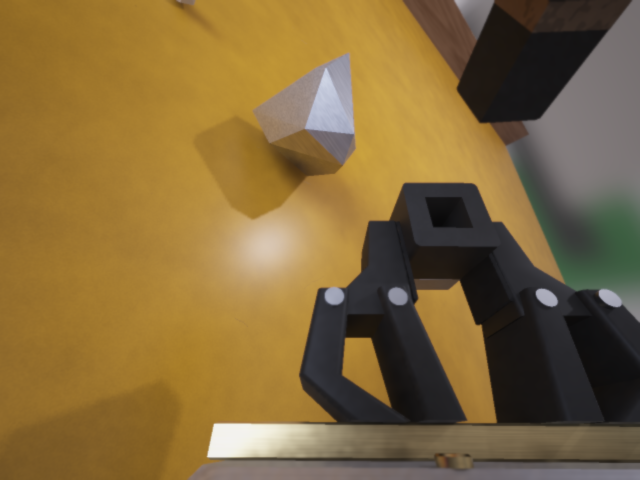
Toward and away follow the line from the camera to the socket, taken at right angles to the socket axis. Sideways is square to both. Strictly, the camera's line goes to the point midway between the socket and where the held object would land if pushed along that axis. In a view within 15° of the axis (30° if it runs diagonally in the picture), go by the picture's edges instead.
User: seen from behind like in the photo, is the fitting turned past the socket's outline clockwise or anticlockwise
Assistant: anticlockwise
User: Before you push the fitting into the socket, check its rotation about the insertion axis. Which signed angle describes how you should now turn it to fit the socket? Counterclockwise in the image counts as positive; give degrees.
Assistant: -6°
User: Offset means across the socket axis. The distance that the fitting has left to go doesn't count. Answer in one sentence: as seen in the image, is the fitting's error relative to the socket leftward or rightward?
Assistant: Its error is leftward.
